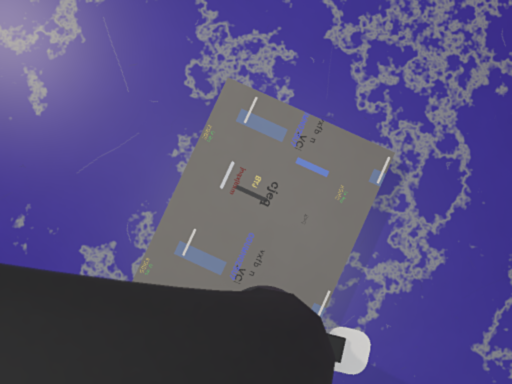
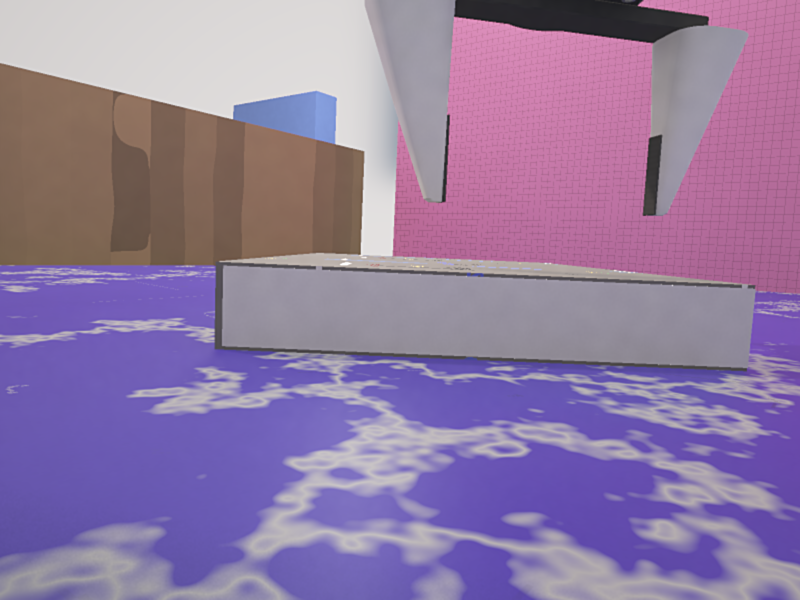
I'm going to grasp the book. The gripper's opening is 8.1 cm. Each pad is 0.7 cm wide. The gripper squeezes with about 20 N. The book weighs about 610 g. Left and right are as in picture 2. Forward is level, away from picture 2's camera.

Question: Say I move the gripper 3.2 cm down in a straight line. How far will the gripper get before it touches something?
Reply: About 2.3 cm
